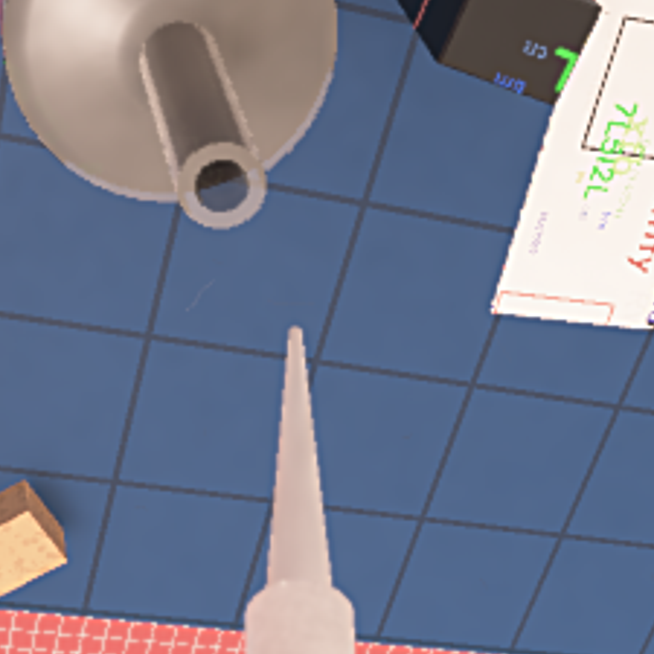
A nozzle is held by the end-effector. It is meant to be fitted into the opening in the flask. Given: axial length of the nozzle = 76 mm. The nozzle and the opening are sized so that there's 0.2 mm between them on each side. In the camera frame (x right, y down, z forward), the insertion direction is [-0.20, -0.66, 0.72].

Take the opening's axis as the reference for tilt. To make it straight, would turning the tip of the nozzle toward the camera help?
No
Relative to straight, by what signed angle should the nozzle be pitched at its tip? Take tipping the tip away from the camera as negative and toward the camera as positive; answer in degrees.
-7°
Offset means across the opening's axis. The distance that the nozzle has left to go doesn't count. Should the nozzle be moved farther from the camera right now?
Yes
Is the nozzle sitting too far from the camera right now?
No
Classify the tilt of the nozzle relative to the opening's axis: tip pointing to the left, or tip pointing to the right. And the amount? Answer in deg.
right, 12°
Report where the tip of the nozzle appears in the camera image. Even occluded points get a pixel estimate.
(295, 331)
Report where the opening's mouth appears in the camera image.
(222, 186)
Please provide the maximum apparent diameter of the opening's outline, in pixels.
56 px
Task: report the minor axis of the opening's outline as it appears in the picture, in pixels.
52 px
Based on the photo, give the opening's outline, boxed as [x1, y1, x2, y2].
[194, 159, 249, 212]
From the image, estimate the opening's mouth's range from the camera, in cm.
20.6 cm
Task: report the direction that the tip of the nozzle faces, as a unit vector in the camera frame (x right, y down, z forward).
[-0.03, -0.79, 0.61]
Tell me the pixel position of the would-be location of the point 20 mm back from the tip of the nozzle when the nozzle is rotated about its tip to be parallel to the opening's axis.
(334, 440)
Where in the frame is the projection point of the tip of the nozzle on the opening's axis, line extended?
(276, 347)
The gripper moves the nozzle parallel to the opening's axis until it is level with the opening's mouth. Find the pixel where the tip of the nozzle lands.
(237, 172)
